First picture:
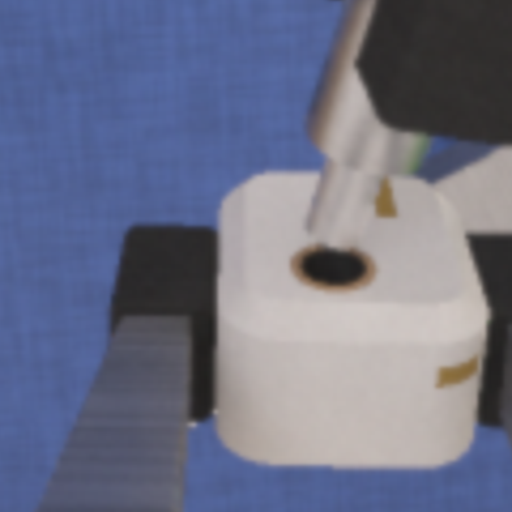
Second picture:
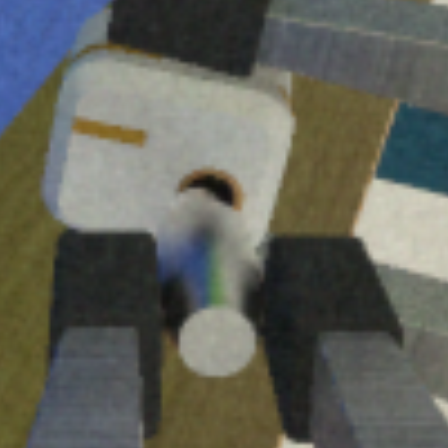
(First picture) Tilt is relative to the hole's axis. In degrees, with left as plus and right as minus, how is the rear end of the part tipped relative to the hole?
-13.1°
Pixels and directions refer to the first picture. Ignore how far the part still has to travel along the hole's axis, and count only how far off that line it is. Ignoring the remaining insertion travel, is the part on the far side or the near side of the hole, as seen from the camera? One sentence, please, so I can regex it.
It is on the far side.
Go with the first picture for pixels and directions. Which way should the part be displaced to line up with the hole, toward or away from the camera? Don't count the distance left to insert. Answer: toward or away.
toward
